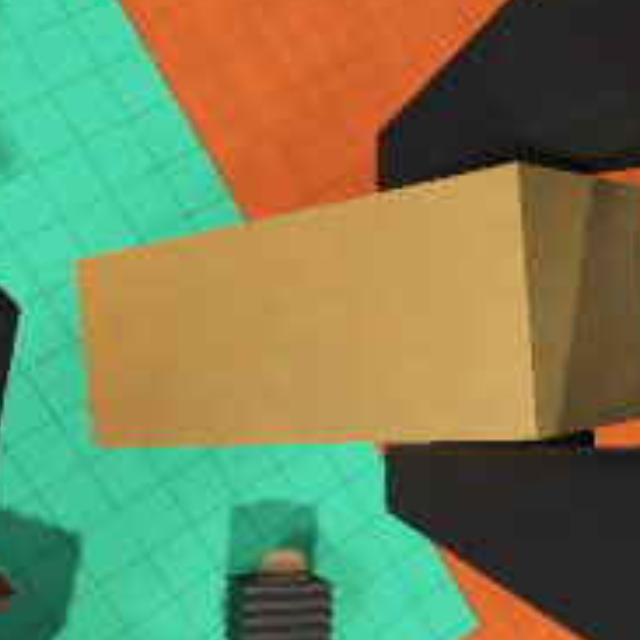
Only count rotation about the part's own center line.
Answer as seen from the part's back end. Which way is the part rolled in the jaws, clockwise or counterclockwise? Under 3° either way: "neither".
Counterclockwise

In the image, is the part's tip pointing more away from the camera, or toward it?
Away

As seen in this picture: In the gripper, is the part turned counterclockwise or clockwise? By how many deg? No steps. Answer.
Counterclockwise, 4.7°
